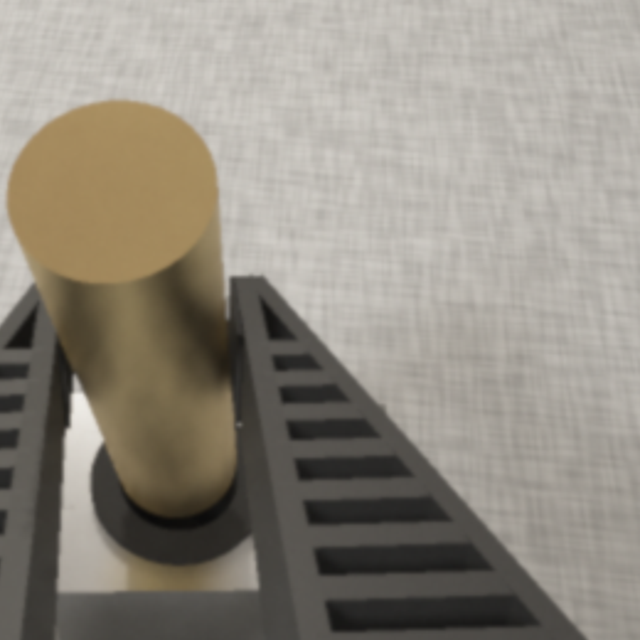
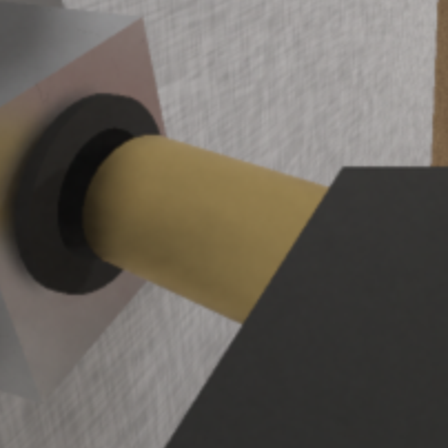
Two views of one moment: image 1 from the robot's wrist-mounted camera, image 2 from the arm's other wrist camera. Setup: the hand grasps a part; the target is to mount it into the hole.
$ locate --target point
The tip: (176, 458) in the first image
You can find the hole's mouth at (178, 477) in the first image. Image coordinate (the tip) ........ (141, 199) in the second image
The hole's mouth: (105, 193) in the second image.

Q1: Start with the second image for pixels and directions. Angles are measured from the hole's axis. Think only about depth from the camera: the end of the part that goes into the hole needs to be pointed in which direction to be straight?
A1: Toward the camera

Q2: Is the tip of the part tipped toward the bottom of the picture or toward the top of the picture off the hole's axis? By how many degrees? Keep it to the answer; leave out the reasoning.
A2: up, 7°

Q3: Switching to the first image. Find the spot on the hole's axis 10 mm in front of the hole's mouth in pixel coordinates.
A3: (178, 453)

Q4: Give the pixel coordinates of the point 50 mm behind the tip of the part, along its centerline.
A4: (155, 373)

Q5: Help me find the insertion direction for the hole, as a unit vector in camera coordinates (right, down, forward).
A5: [0.02, 0.64, 0.77]

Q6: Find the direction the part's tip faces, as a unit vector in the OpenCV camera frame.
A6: [0.10, 0.41, 0.91]

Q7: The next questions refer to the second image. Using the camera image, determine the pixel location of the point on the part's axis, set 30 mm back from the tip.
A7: (256, 243)

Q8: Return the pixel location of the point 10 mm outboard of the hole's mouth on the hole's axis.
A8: (148, 201)

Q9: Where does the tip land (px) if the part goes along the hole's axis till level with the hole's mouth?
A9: (104, 192)

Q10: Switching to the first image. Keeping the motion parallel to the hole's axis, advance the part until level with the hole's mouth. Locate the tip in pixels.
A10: (176, 479)
